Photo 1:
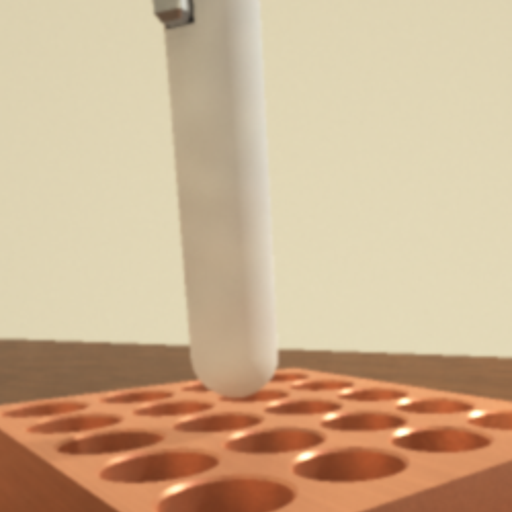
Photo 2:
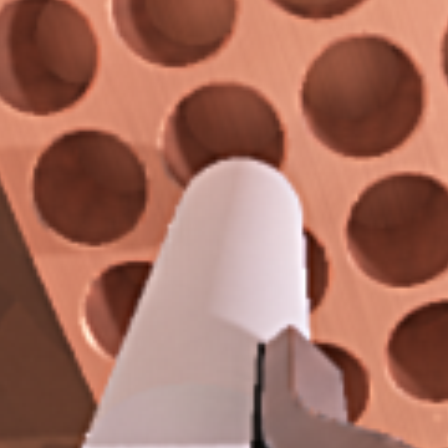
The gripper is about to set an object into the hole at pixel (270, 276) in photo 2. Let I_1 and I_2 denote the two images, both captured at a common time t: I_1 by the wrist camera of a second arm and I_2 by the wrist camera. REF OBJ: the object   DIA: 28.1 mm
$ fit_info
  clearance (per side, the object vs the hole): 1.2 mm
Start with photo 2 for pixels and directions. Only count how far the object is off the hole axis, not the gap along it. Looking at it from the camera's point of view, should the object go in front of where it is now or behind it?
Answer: behind
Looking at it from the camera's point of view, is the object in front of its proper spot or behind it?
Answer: front
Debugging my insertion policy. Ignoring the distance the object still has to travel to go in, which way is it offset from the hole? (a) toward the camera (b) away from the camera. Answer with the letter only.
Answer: a
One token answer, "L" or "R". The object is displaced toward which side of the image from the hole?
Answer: L
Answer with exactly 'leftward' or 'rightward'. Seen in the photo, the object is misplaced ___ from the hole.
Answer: leftward
